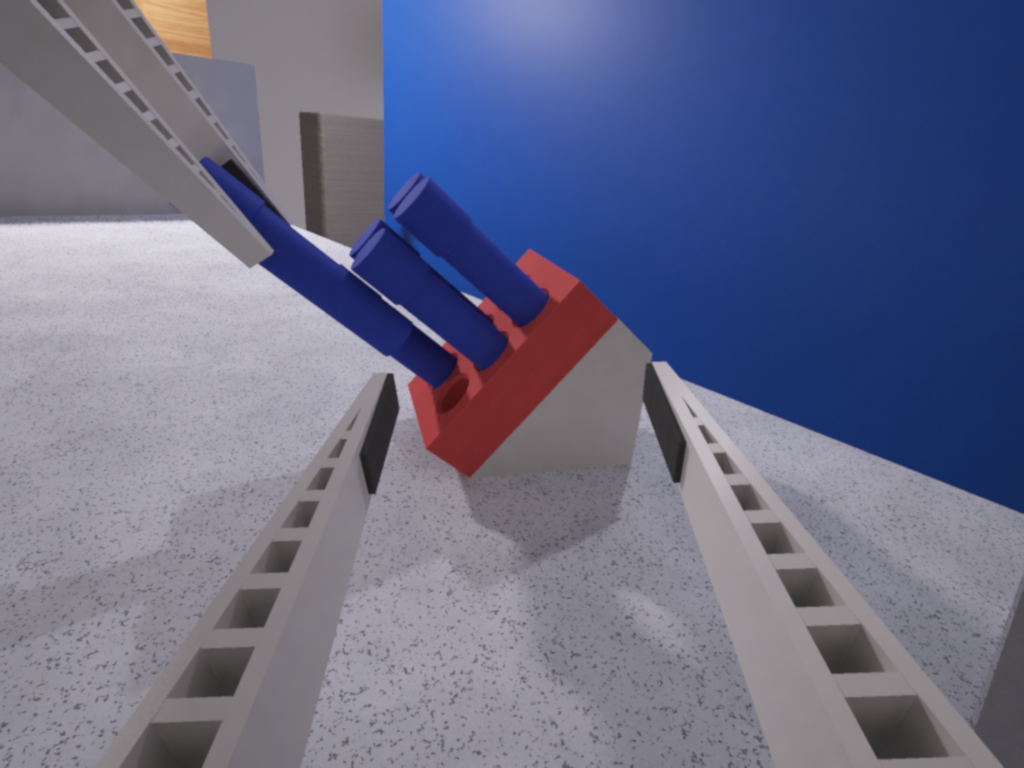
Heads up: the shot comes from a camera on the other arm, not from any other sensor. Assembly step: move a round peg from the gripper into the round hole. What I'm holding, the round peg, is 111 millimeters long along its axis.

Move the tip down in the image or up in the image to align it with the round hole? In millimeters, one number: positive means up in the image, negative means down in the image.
-5.7

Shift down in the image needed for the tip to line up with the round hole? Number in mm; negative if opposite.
5.7

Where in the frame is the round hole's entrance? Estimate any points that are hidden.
(452, 393)

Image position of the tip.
(398, 338)

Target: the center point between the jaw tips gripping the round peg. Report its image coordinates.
(272, 244)

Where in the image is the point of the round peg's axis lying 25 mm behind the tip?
(358, 308)

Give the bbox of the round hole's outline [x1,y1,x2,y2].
[438, 375, 467, 410]

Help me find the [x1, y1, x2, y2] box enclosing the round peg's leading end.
[384, 321, 413, 356]

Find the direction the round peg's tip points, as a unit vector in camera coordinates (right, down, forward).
[0.68, 0.56, 0.48]

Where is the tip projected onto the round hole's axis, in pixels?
(392, 348)

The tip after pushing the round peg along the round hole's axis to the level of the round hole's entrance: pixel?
(458, 384)
